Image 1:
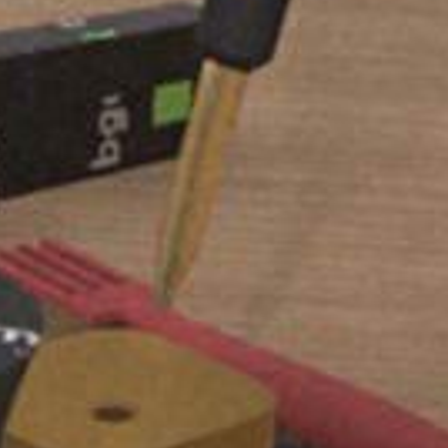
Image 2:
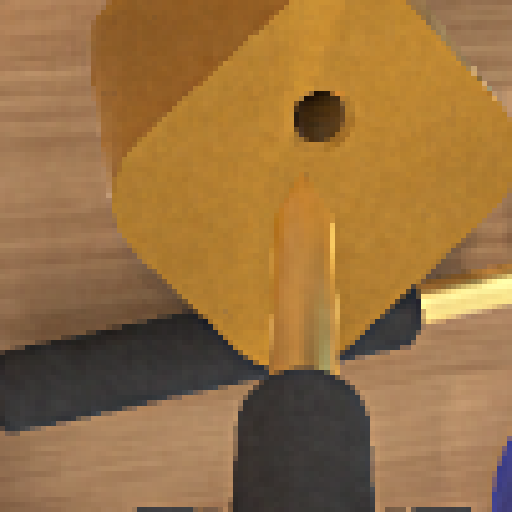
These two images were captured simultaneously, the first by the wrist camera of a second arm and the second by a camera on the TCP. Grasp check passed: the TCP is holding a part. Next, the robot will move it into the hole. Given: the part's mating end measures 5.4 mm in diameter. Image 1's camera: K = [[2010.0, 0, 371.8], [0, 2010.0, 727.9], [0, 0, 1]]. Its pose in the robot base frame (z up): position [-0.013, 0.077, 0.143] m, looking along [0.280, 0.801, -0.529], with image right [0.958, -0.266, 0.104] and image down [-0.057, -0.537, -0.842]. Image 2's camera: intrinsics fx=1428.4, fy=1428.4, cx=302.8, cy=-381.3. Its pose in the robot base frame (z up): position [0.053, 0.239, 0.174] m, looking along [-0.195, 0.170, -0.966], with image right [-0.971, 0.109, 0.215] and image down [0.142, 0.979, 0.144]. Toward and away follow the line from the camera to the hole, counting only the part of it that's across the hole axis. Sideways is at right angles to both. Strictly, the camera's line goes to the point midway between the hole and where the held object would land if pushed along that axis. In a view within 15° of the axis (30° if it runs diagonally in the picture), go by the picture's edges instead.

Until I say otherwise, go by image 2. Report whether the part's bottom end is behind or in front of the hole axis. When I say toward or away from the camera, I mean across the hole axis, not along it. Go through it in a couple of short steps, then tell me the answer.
Image 2: tip at [303, 176], hole at [321, 120]
Image 1: tip at [159, 310], hole at [111, 410]
Let g be the gap along the axis, d the offset away from image 2's camera, and s the offset to the right in image 2
s ≈ -3.9 mm
In image 2 it looks 3.7 mm out along the axis: 0.51 g + 0.86 d + 0.02 s = 3.7
In image 1 it looks 12.8 mm out along the axis: 0.92 g + 0.36 d - 0.17 s = 12.8
Solving: g = 14.9 mm, d = -4.5 mm
Answer: in front

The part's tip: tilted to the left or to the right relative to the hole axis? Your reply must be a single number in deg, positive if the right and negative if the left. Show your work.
Tip at [303, 176]
30 mm back along its center line: [303, 394]
If it were straight, that would be at [389, 386]
The difference has a component of 82.8 px to the left
At about 13.71 px/mm, that's 82.8 / 13.71 = 6.0 mm
Its rear end leans asin(6.0 / 30) = 12° that way, so its tip points to the right
Answer: 12

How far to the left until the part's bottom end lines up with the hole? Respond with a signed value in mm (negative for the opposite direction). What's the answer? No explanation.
-3.9
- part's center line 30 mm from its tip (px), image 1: [225, 76]
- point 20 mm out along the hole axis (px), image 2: [370, 225]
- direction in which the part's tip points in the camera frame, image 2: [0.00, -0.15, 0.99]
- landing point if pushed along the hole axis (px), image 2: [272, 102]
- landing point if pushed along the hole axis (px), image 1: [153, 420]
